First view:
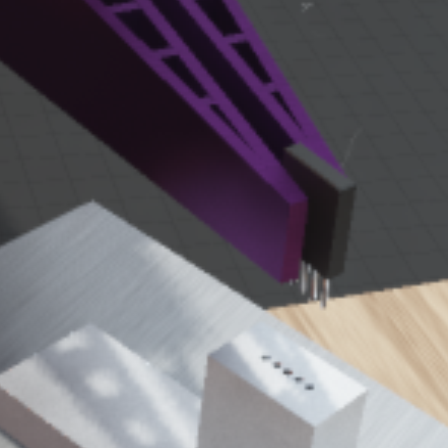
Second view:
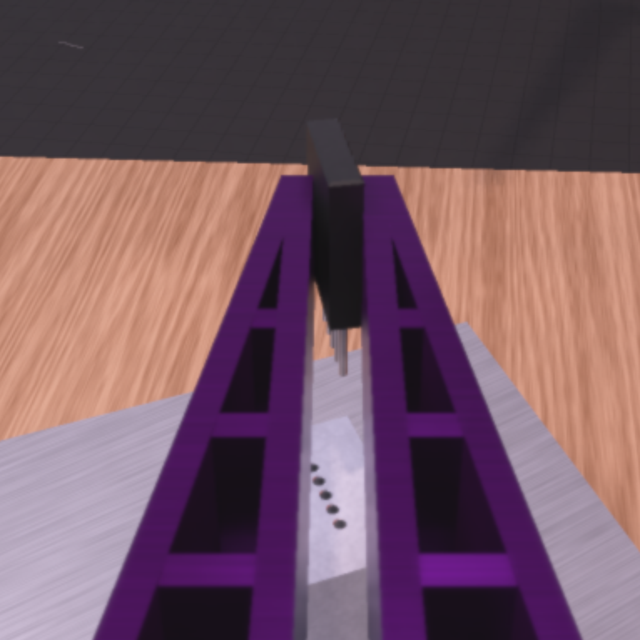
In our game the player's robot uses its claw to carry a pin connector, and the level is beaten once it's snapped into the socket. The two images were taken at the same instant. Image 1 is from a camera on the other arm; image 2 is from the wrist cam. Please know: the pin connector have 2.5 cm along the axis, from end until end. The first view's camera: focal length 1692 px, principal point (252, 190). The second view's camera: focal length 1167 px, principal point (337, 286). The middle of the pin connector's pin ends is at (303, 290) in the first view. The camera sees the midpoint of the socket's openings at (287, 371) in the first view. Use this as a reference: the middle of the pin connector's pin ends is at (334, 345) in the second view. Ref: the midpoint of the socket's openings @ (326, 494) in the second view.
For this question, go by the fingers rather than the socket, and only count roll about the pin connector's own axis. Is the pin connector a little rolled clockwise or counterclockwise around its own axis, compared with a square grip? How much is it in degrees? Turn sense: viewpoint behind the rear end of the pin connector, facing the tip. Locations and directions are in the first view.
Counterclockwise, 10.3°
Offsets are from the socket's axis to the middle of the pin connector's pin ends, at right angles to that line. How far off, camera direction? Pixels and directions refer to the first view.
3.7 mm too close to the camera.
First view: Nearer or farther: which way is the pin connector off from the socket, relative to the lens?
Nearer
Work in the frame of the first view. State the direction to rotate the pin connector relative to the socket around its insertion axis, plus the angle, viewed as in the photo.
counterclockwise, 9.4°
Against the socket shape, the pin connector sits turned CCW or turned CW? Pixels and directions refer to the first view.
CW
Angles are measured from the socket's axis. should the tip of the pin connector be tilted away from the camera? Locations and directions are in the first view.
no
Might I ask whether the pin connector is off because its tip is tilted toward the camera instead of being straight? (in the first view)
No
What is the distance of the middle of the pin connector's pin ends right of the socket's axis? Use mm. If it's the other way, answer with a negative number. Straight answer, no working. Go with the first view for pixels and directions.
0.4
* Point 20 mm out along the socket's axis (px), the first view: (302, 280)
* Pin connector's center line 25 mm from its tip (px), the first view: (319, 167)
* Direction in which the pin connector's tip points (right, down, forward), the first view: [-0.09, 0.81, 0.57]
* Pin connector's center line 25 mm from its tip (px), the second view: (334, 151)
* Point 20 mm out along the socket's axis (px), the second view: (318, 368)
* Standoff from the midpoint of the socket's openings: 20.6 mm
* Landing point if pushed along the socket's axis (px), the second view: (340, 475)
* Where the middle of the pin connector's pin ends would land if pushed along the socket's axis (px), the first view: (287, 385)
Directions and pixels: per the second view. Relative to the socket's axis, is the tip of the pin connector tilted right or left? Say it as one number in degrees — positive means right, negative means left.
-2.1
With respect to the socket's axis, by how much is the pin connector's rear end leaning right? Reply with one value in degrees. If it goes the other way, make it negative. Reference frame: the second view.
2.1
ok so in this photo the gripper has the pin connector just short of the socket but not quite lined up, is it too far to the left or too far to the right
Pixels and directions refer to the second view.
too far to the right
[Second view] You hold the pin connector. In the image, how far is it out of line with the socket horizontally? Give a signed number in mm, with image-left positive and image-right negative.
-2.0 mm
